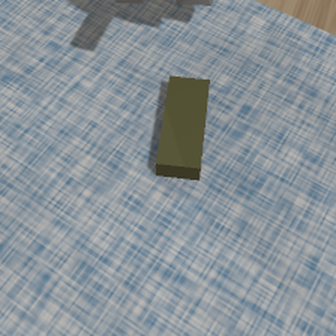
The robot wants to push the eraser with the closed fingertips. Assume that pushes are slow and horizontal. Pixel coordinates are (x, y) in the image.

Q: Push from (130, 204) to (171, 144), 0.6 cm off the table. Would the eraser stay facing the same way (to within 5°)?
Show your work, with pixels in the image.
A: In the image, it goes mostly up.
The center of mass is at (183, 126).
The push's line passes through the center of mass.
Pushing up, through the center of mass, slides it with almost no turn.
Answer: Yes
